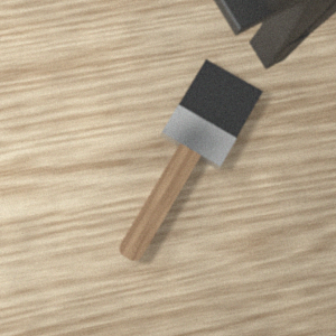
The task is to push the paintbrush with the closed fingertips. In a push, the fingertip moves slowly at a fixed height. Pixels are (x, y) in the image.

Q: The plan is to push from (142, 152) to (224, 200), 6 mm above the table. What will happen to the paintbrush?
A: It slides, and turns counterclockwise by about 45° (seen from above).
